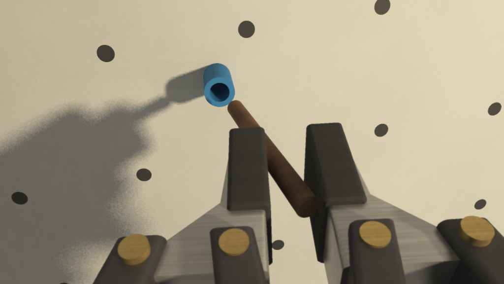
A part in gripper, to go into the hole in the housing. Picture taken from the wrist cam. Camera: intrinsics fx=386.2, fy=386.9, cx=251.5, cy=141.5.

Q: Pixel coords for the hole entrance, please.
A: (219, 92)
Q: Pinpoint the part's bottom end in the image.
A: (234, 107)
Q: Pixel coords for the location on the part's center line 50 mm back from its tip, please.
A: (301, 198)
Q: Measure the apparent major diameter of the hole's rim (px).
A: 20 px
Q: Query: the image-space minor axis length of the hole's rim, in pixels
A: 19 px
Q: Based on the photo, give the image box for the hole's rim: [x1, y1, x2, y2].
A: [209, 82, 229, 101]
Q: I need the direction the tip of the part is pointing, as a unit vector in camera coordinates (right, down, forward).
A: [-0.30, -0.43, 0.85]
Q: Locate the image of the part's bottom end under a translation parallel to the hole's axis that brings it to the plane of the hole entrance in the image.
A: (231, 94)
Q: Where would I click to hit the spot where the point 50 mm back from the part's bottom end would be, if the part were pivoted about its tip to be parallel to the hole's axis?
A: (257, 199)
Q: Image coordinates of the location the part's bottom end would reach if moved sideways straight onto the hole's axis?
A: (221, 105)
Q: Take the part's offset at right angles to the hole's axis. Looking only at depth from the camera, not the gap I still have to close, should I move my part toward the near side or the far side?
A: Toward the near side.
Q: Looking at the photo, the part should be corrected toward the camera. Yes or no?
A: Yes
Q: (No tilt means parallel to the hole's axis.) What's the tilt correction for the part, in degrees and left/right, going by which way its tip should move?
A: 9.9° right
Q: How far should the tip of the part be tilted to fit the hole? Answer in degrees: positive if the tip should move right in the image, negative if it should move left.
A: +9.9°
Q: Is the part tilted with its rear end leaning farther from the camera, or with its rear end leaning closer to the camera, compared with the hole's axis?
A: Farther
